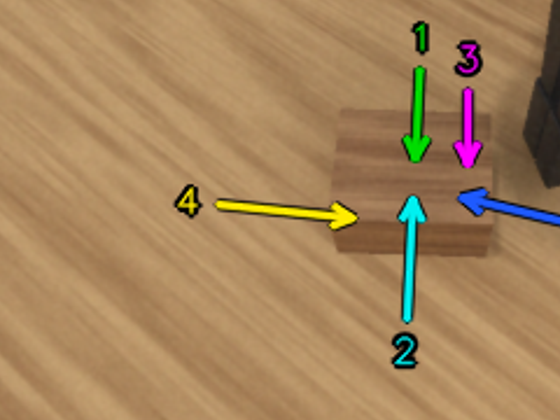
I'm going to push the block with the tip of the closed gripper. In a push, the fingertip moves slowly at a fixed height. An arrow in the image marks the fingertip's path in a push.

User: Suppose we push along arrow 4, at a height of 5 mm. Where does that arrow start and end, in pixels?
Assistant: From (219, 204) to (352, 218)

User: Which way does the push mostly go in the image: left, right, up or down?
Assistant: right

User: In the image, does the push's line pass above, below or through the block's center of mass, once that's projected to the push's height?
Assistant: Below it

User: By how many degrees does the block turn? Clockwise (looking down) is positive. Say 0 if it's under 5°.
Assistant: -15
